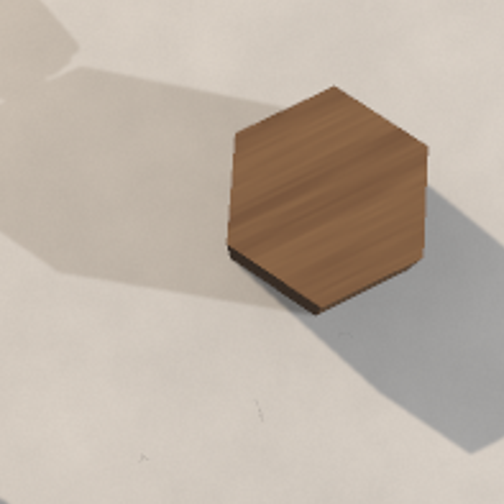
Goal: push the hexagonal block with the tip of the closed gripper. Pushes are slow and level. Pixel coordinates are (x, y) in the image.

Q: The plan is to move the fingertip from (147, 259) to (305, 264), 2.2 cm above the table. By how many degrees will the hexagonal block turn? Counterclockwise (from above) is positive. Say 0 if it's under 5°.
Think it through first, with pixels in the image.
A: In the image, it goes mostly right.
The center of mass is at (324, 205).
The push's line passes below the center of mass.
Pushing right, below the center of mass, turns it counterclockwise.
Answer: 40
